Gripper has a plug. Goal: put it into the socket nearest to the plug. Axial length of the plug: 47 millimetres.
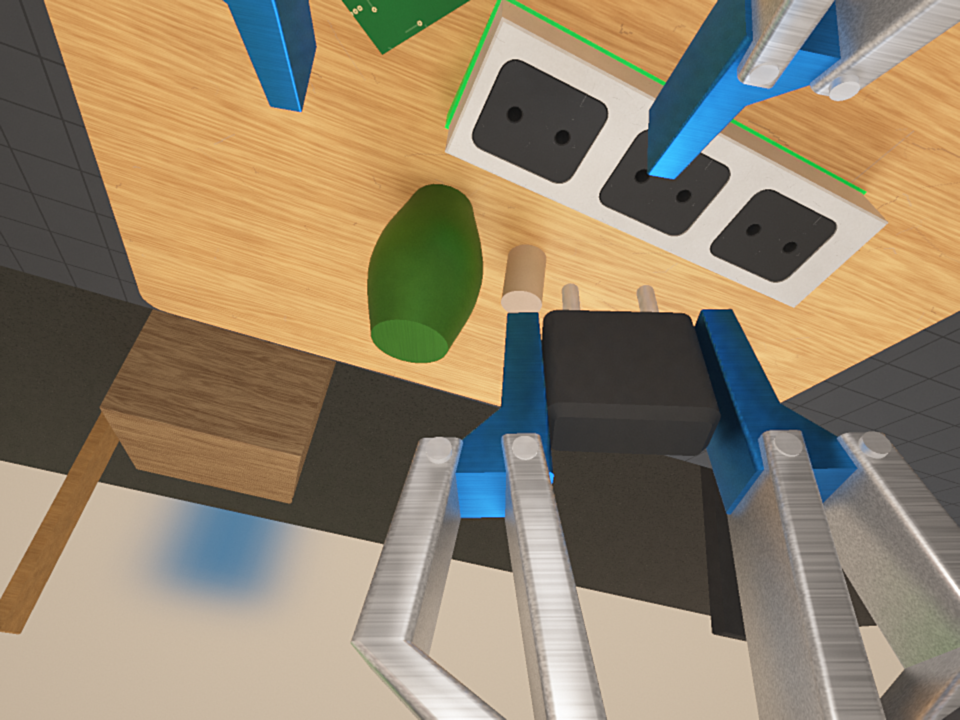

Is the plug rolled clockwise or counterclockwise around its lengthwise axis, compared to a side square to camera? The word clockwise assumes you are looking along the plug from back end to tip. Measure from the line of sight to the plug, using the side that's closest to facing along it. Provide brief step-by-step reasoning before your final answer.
Across its tip, its midline runs from (561, 288) to (653, 290)
Square to the camera, that would run from (562, 297) to (653, 281)
So it's rolled about 14° clockwise
Final answer: clockwise

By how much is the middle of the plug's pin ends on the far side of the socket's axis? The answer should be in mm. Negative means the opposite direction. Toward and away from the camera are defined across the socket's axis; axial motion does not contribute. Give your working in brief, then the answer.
Tip at (607, 289), socket at (538, 126)
Gap along the axis ≈ 81.6 mm
Pushed straight in, it lands at (577, 150)
Its miss has a component of 32.1 px to the far side
Scale that way ≈ 2.74 px/mm
Offset = 32.1 / 2.74 = 11.7 mm
Final answer: 11.7

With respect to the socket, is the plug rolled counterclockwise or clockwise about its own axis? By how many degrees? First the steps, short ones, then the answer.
Across its tip, its midline runs from (561, 288) to (653, 290)
Matched to the socket, that would run from (568, 272) to (644, 305)
So it's rolled about 26° counterclockwise
Final answer: counterclockwise, 26 deg

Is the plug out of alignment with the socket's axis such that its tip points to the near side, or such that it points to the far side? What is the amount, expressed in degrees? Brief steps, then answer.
If it were straight, the plug would be seen about 39° from end-on
It's seen about 39° from end-on
Its back end leans 39 - 39 = 0°
Final answer: 0 deg

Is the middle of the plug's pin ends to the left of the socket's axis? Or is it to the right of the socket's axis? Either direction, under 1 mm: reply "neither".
right

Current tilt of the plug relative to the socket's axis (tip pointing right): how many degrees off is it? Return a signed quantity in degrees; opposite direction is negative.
2

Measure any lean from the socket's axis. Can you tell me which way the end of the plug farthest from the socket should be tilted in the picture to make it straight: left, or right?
Right

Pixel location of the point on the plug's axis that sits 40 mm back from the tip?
(625, 409)

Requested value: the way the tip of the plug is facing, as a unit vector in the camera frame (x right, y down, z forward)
[0.07, -0.71, 0.70]

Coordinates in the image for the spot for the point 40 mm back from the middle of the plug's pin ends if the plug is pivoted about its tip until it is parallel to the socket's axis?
(632, 408)

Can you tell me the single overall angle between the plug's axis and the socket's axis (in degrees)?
2 deg
